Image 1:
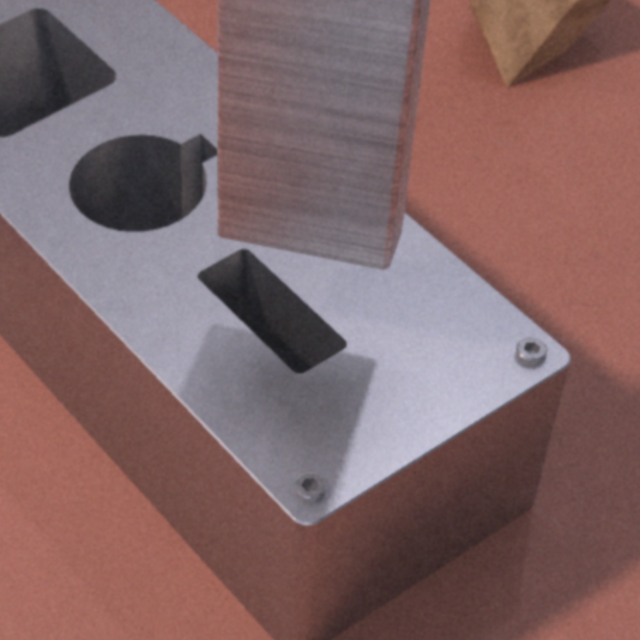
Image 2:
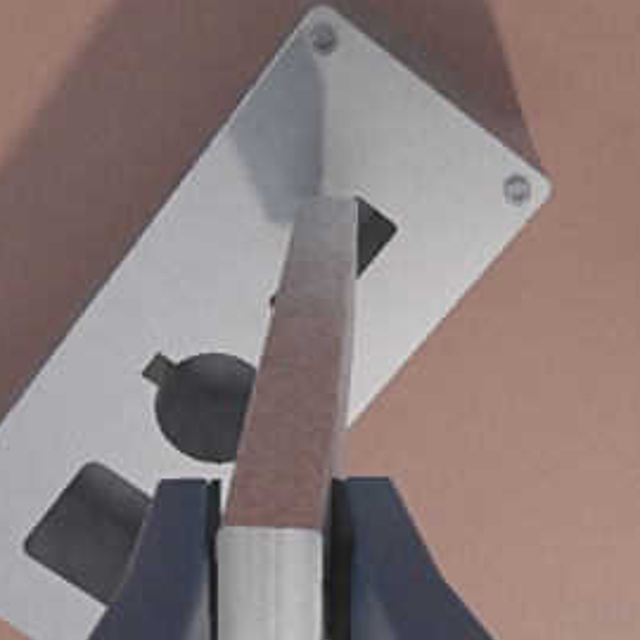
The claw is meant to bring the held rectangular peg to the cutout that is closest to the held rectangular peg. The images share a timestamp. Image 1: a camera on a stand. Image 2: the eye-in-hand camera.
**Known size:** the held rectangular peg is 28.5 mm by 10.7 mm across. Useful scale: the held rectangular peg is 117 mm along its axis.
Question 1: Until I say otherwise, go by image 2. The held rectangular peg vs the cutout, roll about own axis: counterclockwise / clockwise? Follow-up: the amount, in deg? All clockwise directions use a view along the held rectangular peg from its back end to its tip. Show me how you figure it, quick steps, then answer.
Across its tip, its midline runs from [297, 271] to [356, 273]
Matched to the cutout, that would run from [303, 255] to [350, 289]
So it's rolled about 36° counterclockwise
Final answer: 36° counterclockwise
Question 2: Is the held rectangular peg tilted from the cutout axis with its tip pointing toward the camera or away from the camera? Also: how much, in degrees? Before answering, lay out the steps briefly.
Tip at [327, 272]
50 mm back along its center line: [309, 384]
If it were straight, that would be at [317, 383]
The difference has a component of 1.8 px away from the camera
At about 6.14 px/mm, that's 1.8 / 6.14 = 0.3 mm
Its back end leans asin(0.3 / 50) = 0° that way
Final answer: 0°
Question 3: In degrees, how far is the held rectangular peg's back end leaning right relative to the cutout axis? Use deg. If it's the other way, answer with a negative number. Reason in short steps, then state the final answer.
Tip at [327, 272]
50 mm back along its center line: [309, 384]
If it were straight, that would be at [317, 383]
The difference has a component of 7.2 px left
At about 6.71 px/mm, that's 7.2 / 6.71 = 1.1 mm
Its back end leans asin(1.1 / 50) = 1° that way, so its tip points right
Final answer: -1
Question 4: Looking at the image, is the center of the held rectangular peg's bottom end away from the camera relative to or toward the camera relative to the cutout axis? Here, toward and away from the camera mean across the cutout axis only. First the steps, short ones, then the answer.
Image 2: tip at [327, 272], cutout at [332, 266]
Image 1: tip at [309, 230], cutout at [270, 309]
Let g be the gap along the axis, d the offset away from image 2's camera, and s the offset to the right in image 2
s ≈ -0.9 mm
In image 2 it looks 1.2 mm out along the axis: 0.33 g + 0.95 d = 1.2
In image 1 it looks 12.7 mm out along the axis: 0.67 g + 0.22 d - 0.71 s = 12.7
Solving: g = 19.9 mm, d = -5.6 mm
Final answer: toward
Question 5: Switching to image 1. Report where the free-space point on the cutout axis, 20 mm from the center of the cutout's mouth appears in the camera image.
[274, 226]
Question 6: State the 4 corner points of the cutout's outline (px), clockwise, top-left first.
[194, 274], [245, 246], [350, 345], [298, 376]
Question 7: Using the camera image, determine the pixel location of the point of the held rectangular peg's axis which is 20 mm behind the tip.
[315, 135]
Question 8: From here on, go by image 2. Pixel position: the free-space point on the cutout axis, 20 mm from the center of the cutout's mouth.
[329, 301]
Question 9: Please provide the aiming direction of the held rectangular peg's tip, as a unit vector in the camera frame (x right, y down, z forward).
[0.05, -0.39, 0.92]
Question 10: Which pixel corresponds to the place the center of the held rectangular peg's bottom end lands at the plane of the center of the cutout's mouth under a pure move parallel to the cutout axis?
[330, 238]
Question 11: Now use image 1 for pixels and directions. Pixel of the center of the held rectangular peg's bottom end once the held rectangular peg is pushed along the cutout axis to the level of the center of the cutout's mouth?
[304, 313]
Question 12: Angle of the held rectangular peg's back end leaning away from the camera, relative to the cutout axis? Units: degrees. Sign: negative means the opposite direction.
1
